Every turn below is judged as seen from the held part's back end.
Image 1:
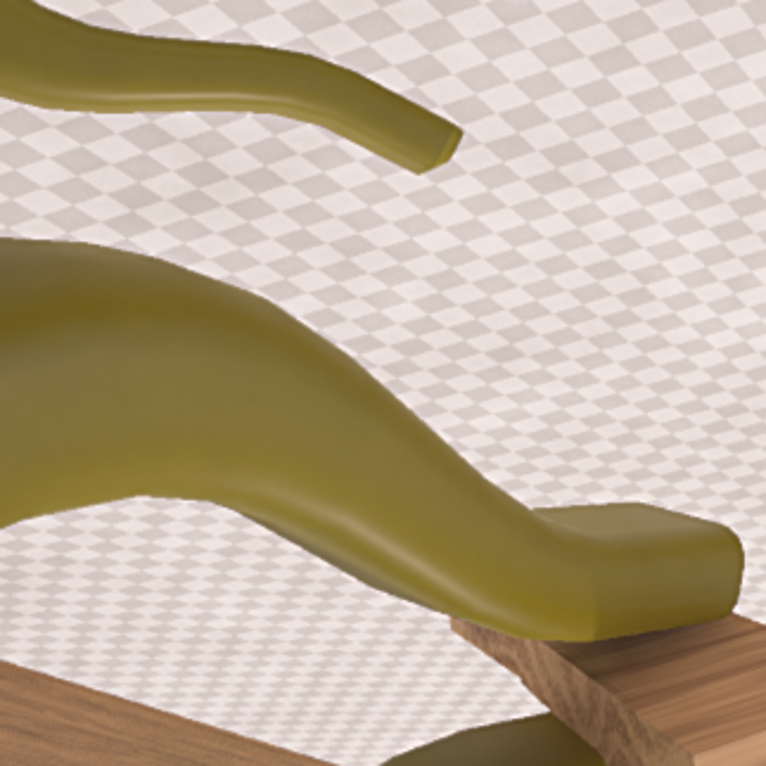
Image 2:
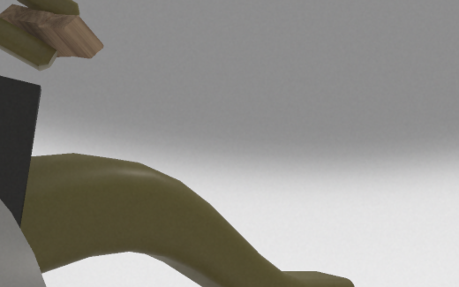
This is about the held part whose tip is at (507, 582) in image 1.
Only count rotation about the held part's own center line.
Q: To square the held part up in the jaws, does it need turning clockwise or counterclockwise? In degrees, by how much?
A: clockwise, 15.9 deg
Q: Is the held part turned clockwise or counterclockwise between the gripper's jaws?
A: counterclockwise
